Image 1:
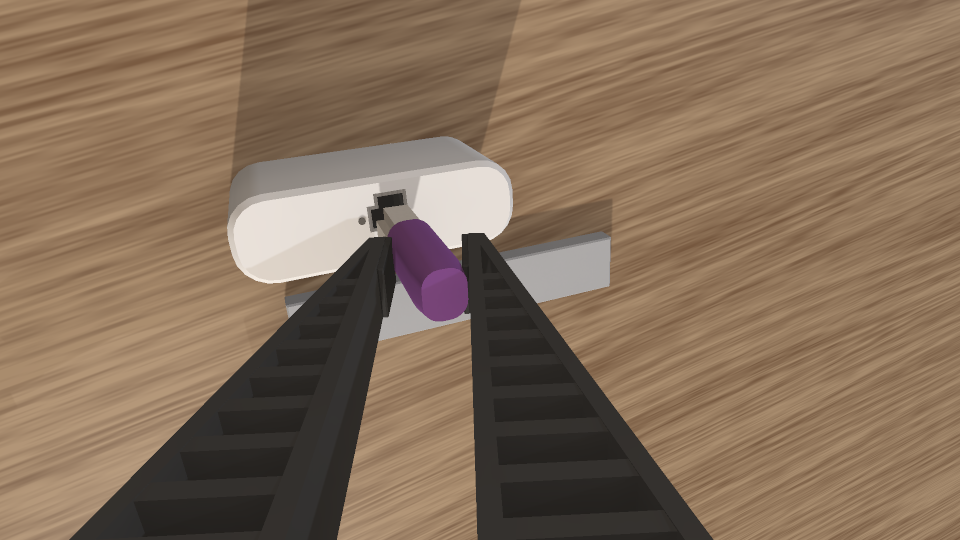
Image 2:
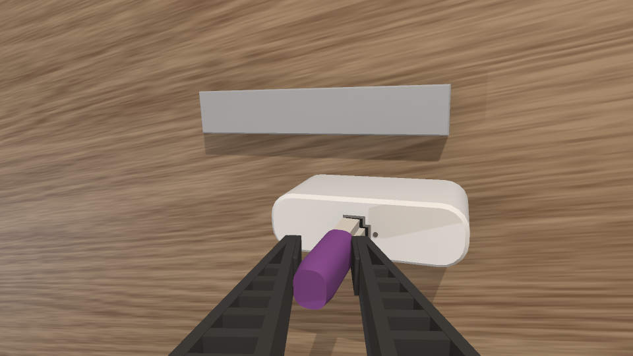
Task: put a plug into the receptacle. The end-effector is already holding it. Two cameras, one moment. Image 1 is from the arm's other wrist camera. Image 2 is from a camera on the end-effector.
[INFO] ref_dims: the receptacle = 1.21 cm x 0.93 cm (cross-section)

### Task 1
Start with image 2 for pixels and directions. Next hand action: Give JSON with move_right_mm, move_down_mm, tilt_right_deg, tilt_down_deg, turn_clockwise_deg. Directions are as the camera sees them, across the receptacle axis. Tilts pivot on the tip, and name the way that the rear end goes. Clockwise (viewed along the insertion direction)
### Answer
{"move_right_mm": 0.1, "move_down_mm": 1.6, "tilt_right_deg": 0, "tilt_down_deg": 0, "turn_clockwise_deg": -2}
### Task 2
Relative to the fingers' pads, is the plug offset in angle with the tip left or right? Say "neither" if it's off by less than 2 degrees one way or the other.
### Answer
Right
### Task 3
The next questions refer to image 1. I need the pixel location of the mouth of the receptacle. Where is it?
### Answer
[392, 215]
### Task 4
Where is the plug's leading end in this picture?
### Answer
[397, 226]
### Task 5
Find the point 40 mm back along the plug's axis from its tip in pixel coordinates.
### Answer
[438, 284]
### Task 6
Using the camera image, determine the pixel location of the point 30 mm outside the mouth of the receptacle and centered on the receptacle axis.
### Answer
[419, 253]
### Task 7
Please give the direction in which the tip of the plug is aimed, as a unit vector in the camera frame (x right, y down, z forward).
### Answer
[-0.35, -0.36, 0.86]
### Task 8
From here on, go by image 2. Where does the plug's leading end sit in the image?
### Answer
[351, 232]
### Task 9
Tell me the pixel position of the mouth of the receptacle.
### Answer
[354, 232]
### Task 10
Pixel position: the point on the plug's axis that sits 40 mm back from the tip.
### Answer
[315, 280]
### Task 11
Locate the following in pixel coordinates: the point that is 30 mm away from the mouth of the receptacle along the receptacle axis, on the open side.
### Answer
[331, 264]
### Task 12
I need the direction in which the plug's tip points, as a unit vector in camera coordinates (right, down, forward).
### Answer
[0.33, -0.21, 0.92]
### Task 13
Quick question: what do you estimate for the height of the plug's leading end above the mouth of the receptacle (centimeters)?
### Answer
0.47 cm
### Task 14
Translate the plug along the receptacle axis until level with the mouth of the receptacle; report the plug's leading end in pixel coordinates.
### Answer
[354, 228]
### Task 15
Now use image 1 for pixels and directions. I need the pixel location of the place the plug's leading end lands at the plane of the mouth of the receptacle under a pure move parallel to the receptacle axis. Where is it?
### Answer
[393, 221]
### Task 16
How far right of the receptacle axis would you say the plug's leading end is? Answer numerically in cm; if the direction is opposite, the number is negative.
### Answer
0.01
